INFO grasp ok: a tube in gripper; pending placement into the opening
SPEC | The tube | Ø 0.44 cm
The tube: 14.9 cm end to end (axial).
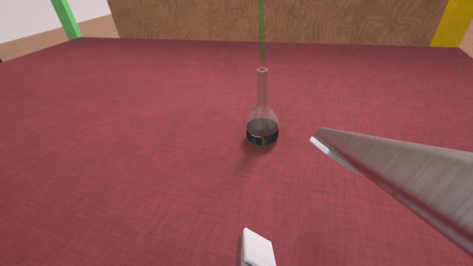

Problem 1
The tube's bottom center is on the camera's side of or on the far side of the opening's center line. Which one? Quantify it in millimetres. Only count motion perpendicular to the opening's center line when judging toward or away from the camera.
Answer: Unclear from this view: somewhere between 11.0 mm to the camera's side and 0.0 mm. I'd look again from closer, or from another side.
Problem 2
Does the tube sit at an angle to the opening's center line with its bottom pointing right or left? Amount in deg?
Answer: 2° right
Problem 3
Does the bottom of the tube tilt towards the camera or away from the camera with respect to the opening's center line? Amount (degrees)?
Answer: 2° towards
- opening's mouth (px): (262, 69)
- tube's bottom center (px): (262, 61)
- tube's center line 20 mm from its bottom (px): (261, 36)
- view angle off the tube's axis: 73°
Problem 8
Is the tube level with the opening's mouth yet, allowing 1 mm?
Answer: no
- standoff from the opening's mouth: 8.2 mm
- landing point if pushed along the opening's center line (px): (262, 71)
